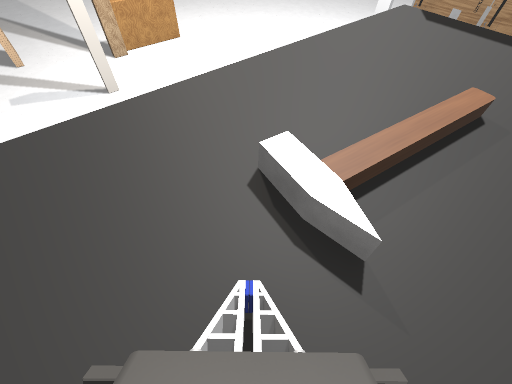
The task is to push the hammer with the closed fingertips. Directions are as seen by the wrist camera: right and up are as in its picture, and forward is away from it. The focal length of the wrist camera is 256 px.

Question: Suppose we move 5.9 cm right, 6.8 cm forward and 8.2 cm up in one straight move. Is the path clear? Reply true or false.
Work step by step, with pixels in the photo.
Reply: Path of the gripper's tip: [249, 288] to [317, 166]
Height above the table: 1.1 cm to 1.1 cm
After 6.9 cm, a finger hits the hammer at [302, 202].
Answer: false

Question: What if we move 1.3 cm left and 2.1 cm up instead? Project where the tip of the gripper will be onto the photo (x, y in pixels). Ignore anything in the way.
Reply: [227, 254]
